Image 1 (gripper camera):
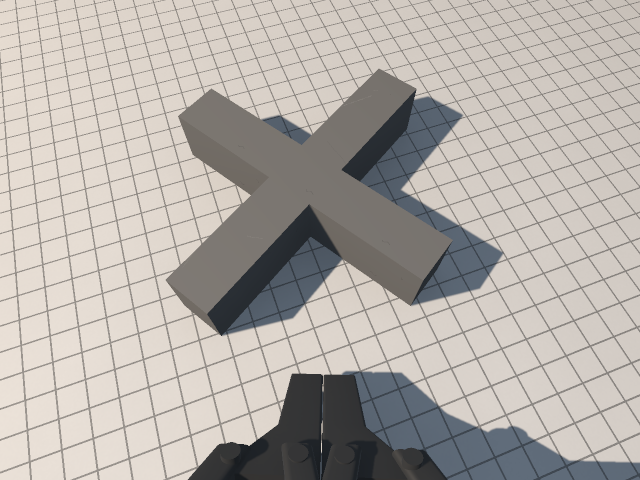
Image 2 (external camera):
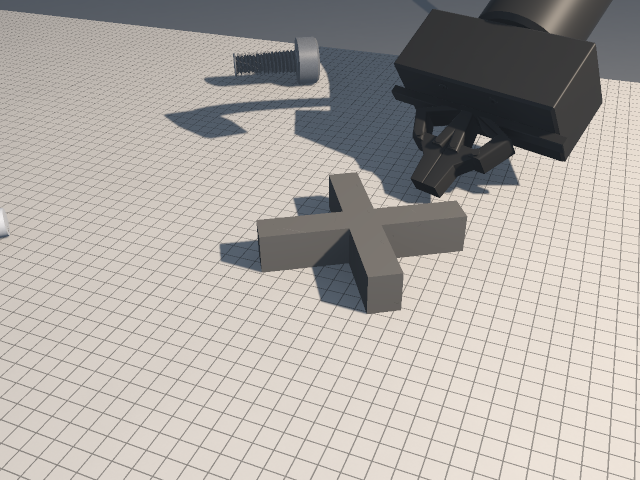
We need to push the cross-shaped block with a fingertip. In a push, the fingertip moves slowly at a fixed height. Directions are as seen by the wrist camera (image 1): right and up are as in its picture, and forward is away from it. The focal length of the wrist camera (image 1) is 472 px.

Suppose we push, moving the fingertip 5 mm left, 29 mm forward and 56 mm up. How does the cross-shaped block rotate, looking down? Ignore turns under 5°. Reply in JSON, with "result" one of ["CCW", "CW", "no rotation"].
{"result": "no rotation"}
